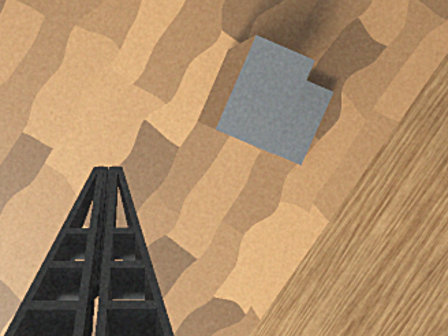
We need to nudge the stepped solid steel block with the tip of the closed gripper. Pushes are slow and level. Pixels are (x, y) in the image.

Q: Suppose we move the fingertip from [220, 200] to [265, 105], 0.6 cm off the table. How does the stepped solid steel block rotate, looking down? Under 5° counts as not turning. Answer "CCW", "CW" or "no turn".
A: CCW

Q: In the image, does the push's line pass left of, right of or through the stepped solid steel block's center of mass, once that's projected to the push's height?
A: Right of it

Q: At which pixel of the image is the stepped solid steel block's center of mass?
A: [254, 98]

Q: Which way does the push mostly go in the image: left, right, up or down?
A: up
